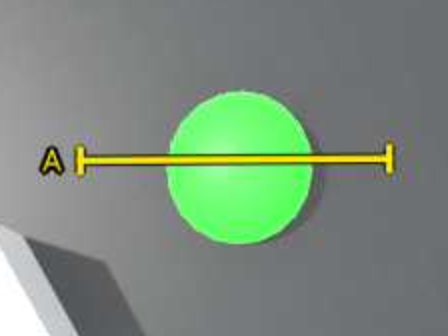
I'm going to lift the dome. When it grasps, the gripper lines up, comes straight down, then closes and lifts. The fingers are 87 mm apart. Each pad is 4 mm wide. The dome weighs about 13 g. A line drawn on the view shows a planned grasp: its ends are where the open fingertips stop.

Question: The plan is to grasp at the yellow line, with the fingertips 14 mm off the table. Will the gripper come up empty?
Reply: Yes.
